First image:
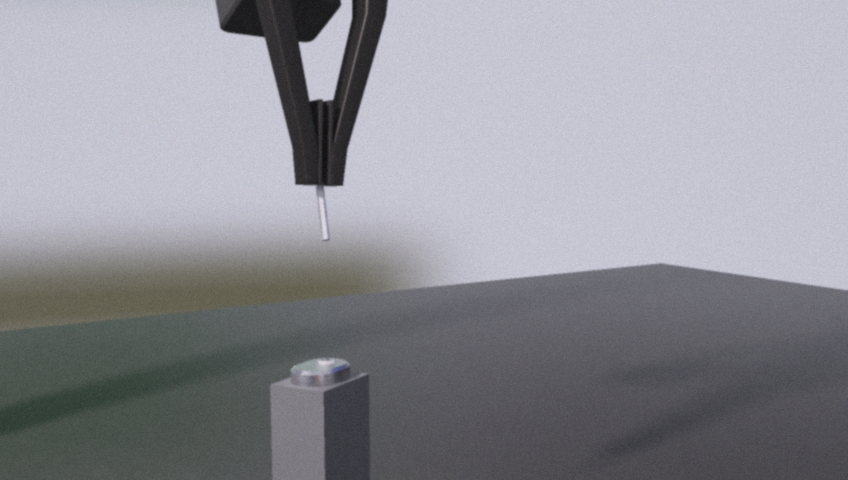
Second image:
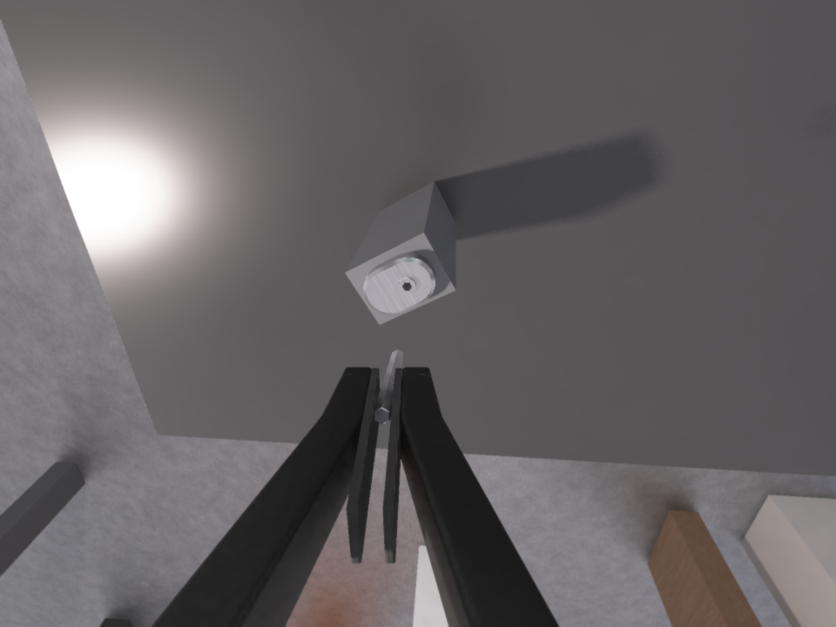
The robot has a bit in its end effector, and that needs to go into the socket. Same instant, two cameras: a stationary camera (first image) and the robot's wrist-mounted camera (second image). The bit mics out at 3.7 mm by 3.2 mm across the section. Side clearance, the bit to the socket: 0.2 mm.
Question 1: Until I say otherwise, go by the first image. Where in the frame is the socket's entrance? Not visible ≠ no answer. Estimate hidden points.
x=326, y=359
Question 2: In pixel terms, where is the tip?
x=326, y=240
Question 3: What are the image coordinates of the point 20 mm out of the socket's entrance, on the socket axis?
x=325, y=315
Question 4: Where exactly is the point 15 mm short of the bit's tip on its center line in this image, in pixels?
x=322, y=207
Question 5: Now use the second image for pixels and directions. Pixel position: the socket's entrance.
x=407, y=286
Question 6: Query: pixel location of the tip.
x=397, y=355
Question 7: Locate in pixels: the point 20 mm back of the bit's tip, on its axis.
x=391, y=380
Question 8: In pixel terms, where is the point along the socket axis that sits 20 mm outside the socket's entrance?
x=401, y=310
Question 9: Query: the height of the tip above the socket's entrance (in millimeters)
52.9
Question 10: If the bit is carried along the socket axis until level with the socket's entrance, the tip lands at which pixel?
x=413, y=279
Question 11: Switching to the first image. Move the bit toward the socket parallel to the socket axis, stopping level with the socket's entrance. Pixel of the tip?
x=327, y=357
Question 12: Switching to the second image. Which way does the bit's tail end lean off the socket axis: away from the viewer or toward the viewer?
toward
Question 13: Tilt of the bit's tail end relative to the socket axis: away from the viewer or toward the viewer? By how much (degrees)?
17° toward
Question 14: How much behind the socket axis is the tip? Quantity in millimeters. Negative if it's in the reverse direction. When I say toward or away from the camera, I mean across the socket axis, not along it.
-3.8
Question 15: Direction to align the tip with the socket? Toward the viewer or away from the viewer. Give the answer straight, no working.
away
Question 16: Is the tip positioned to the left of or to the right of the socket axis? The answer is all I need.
right
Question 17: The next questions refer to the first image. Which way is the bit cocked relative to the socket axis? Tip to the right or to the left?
right
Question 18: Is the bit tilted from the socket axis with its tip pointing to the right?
yes
